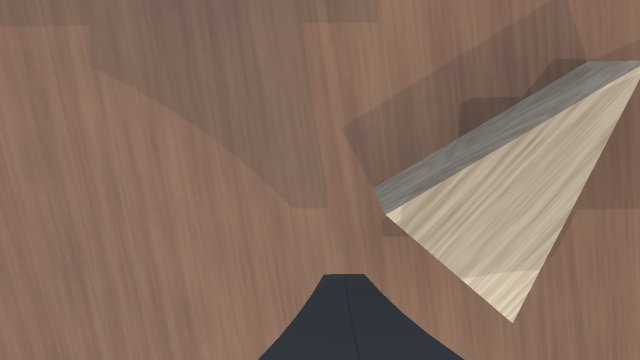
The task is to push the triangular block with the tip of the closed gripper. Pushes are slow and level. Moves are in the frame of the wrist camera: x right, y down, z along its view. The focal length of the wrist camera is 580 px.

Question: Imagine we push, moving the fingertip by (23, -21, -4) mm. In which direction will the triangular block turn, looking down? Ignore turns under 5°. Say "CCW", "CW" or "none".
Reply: CW

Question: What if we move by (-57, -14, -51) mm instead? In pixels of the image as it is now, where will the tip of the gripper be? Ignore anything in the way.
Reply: (5, 251)

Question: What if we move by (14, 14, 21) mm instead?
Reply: (388, 317)

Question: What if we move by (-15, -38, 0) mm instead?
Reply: (285, 129)

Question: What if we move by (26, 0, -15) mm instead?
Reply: (461, 293)

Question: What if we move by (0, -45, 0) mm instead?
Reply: (343, 103)

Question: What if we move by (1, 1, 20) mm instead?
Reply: (343, 271)
